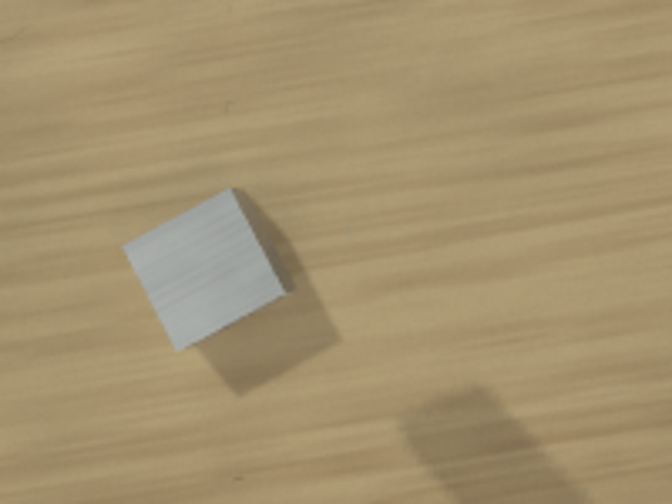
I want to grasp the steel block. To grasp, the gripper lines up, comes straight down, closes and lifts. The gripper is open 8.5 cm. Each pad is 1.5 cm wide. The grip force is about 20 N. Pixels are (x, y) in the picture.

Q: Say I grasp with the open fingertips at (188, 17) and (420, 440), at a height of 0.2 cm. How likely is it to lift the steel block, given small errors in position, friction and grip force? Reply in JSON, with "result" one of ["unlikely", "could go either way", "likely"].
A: {"result": "could go either way"}
